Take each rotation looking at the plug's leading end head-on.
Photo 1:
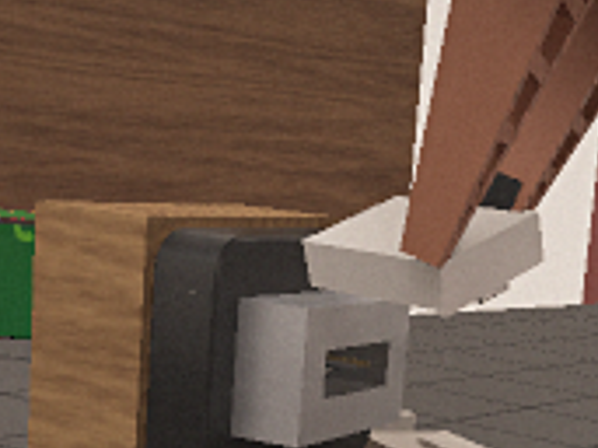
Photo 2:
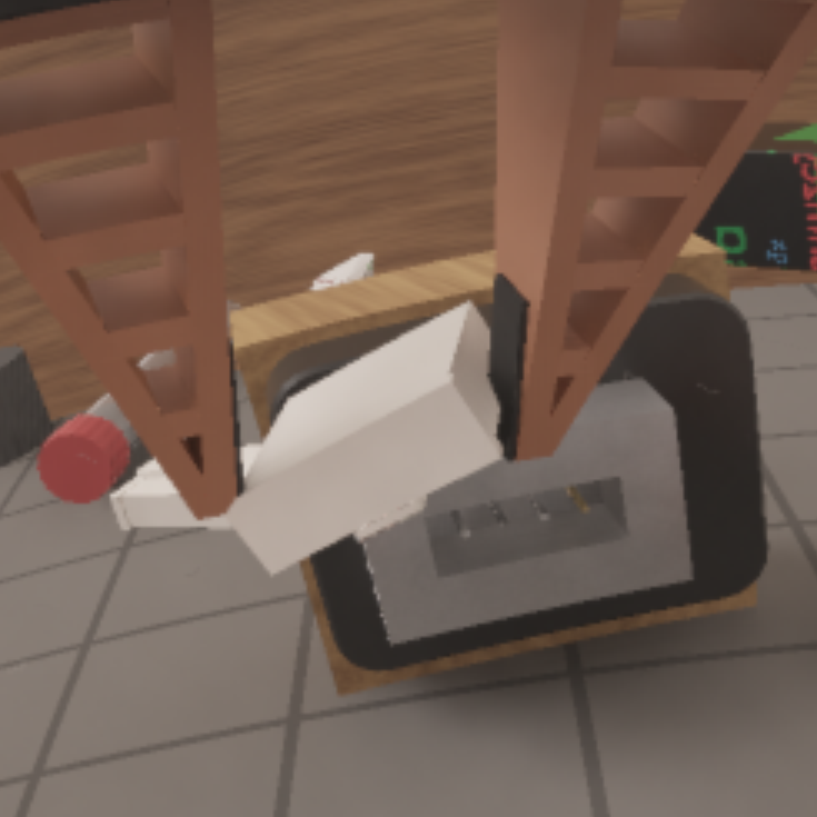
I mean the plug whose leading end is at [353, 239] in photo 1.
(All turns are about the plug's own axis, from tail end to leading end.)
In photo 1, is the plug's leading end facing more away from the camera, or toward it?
Away
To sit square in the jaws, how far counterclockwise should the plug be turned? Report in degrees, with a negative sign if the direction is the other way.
+29
